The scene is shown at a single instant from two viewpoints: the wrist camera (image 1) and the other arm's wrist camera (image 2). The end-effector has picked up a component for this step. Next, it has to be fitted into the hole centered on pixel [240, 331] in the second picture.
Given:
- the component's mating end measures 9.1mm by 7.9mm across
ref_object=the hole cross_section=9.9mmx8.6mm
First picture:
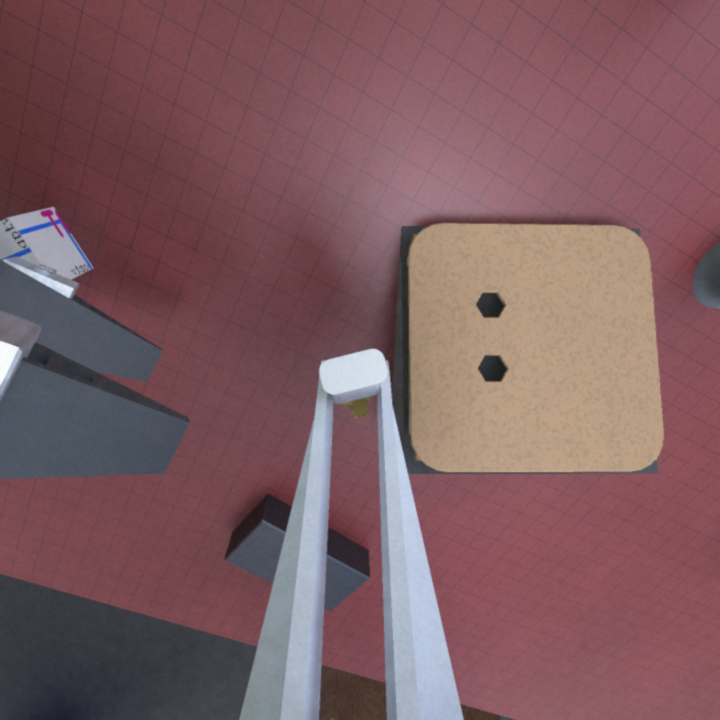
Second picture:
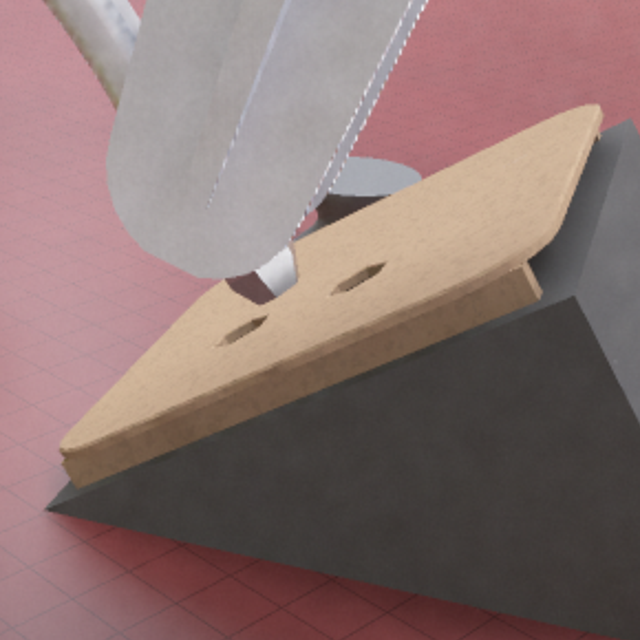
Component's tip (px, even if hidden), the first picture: (355, 395)
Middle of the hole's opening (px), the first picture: (490, 304)
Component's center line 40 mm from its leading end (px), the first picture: (353, 374)
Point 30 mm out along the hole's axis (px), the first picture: (527, 276)
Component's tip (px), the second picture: (279, 291)
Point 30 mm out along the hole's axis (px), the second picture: (143, 161)
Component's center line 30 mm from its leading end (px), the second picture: (129, 63)
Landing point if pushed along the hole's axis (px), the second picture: (329, 380)
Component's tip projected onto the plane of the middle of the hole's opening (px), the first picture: (355, 396)

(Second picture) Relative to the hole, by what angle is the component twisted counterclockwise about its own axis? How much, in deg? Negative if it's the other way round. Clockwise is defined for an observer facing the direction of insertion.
+14

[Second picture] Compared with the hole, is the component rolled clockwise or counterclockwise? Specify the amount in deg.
Counterclockwise, 14°

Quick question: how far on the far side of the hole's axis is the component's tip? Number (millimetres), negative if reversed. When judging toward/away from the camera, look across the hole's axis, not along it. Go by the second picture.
-53.1

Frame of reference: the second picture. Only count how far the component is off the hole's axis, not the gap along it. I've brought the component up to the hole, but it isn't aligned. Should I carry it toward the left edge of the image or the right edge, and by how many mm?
The left edge, 6.9 mm

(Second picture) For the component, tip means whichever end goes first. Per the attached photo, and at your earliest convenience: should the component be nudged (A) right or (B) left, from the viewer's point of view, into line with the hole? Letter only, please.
B

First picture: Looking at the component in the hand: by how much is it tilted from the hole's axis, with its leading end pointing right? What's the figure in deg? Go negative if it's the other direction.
+2

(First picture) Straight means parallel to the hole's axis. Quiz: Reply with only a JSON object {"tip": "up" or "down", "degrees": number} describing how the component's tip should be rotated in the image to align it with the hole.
{"tip": "up", "degrees": 4}

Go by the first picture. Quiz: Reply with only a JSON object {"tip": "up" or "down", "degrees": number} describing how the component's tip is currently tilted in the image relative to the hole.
{"tip": "down", "degrees": 4}
